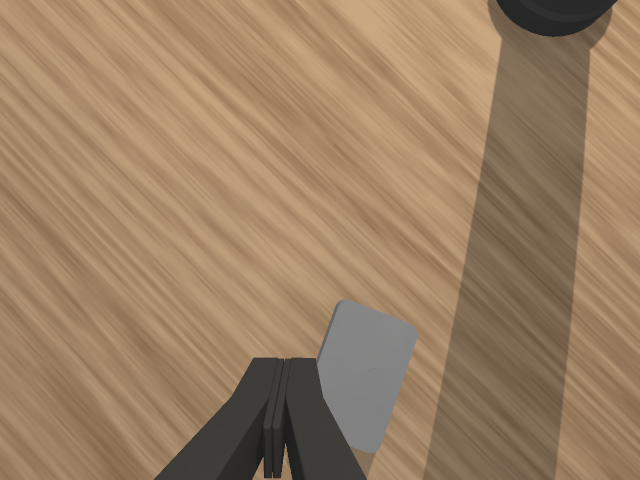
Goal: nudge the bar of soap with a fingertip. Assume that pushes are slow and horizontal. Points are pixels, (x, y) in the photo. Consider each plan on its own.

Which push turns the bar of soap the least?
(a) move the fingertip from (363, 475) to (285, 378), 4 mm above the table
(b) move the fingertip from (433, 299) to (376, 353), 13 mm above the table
(b)

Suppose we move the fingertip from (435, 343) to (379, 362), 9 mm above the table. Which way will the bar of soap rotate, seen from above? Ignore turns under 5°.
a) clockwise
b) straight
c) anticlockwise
c

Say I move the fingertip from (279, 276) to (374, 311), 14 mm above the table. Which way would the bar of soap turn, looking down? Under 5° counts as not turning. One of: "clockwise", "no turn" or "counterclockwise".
clockwise

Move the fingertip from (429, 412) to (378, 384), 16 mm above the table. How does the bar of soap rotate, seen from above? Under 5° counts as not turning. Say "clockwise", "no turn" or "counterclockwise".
no turn
